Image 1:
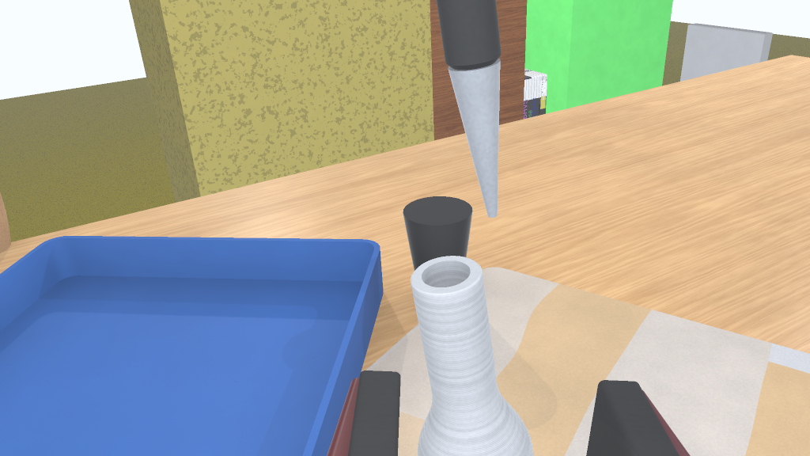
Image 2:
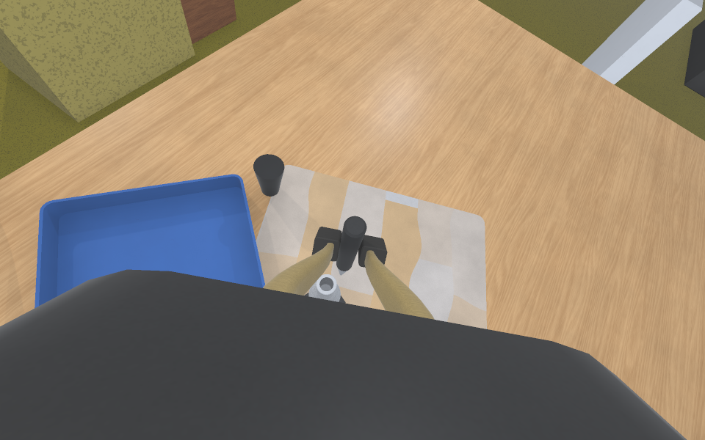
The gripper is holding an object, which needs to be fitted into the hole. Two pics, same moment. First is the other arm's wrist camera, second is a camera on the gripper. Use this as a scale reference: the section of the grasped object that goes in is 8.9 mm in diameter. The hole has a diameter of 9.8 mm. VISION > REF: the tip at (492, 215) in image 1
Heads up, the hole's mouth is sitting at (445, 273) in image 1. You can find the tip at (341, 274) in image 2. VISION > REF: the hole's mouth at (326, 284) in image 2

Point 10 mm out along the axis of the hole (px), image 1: (438, 229)
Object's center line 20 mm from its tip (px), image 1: (480, 114)
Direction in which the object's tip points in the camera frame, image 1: [0.17, 0.88, 0.44]
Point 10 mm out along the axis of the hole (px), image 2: (327, 281)
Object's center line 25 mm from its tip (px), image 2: (343, 265)
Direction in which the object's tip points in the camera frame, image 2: [-0.10, 0.37, 0.92]
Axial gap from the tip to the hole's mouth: 11 mm
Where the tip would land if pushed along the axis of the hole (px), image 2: (339, 277)
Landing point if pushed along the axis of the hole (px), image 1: (498, 263)
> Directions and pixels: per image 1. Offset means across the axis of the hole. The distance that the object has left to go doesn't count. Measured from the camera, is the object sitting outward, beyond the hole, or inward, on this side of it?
Outward
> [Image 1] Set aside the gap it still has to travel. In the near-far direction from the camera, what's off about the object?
It's too far from the camera.
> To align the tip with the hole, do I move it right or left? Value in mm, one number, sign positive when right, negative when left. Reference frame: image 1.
-10
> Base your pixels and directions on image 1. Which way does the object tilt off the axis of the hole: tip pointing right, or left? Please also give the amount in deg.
0°
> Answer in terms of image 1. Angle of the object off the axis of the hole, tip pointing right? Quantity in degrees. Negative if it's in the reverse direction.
0
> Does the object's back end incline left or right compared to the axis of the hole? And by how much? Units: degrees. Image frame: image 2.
1° left
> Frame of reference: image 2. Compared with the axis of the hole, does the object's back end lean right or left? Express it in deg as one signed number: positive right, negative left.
-1
